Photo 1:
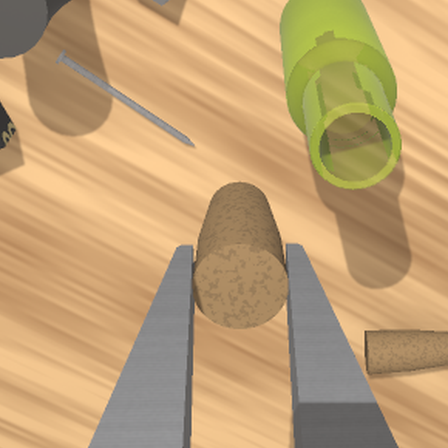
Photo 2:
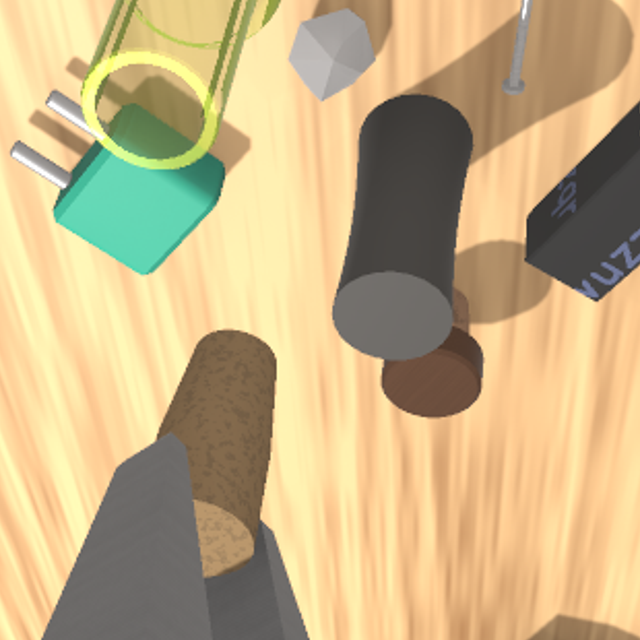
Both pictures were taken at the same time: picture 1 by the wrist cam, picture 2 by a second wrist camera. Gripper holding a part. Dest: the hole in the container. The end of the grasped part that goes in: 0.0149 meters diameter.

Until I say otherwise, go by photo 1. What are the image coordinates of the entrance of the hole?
(355, 147)
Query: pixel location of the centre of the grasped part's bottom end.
(239, 209)
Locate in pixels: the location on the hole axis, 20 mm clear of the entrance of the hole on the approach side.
(365, 183)
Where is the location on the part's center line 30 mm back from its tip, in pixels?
(240, 284)
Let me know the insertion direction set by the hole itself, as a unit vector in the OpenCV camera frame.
[-0.02, -0.47, 0.88]
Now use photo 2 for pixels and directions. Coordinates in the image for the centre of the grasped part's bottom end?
(235, 360)
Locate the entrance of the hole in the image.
(149, 113)
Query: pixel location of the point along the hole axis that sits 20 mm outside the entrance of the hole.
(118, 205)
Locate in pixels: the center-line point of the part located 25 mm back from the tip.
(200, 500)
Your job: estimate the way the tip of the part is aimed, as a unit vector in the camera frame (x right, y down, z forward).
[0.17, -0.78, 0.61]
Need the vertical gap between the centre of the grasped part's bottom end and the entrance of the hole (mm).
28 mm
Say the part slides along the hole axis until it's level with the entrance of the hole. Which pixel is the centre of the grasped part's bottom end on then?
(266, 228)
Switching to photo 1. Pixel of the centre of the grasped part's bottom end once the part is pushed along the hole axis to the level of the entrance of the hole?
(240, 157)
